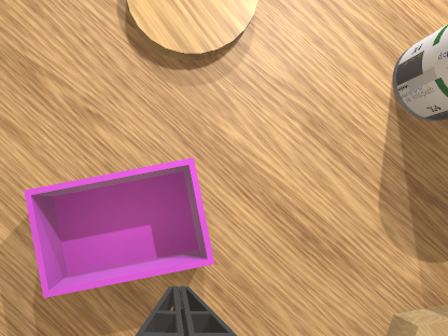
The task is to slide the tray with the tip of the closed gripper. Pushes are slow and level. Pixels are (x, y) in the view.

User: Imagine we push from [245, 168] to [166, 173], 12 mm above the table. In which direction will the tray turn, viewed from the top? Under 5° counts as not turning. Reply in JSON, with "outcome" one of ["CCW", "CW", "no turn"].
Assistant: {"outcome": "CCW"}
